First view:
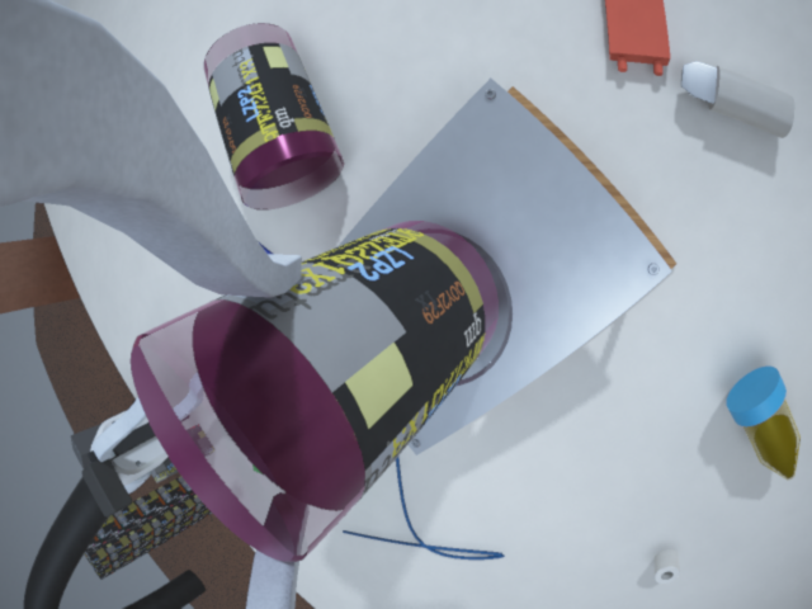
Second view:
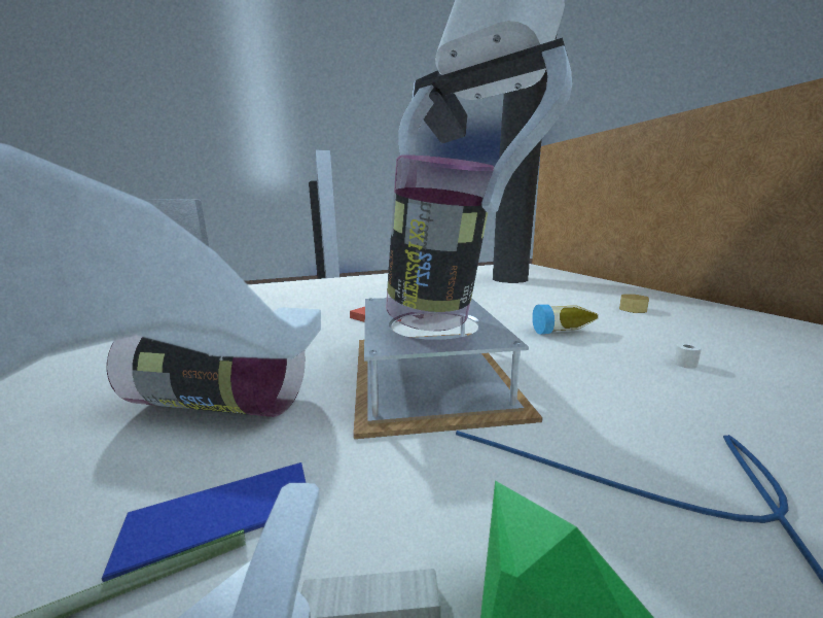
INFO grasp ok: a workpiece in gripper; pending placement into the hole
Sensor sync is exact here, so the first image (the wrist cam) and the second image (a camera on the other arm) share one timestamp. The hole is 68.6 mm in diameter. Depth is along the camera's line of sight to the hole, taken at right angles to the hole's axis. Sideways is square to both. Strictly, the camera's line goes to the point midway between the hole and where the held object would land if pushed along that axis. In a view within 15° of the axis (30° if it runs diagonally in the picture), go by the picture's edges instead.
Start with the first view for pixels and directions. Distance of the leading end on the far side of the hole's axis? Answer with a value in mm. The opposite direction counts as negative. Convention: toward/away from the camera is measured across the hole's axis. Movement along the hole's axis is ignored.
-4.0

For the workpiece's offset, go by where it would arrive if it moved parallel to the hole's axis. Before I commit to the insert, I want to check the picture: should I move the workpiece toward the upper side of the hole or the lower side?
Move it toward the lower side in the picture.

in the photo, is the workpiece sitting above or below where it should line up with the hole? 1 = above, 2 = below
1

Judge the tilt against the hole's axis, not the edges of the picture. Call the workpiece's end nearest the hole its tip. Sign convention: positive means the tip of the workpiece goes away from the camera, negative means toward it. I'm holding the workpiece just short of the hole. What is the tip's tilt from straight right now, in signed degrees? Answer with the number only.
-10

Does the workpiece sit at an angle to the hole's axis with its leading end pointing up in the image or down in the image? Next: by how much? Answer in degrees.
up, 8 degrees

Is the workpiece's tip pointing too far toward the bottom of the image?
No

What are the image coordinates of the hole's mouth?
(432, 310)

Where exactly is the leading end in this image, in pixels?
(425, 296)

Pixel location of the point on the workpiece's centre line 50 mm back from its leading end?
(353, 350)

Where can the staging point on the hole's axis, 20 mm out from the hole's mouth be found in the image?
(412, 320)

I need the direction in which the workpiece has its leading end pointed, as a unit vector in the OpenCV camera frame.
[0.52, -0.35, 0.78]

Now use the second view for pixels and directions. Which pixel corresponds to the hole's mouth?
(434, 323)

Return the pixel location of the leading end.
(426, 311)

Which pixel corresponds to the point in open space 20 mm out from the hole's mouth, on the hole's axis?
(434, 298)

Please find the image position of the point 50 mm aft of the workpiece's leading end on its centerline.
(434, 251)

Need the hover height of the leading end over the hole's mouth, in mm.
8.3 mm

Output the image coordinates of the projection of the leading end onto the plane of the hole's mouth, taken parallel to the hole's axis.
(426, 321)

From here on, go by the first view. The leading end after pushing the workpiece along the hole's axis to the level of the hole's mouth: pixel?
(433, 293)

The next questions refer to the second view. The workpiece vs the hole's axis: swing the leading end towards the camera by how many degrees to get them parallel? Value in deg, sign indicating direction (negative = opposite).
10
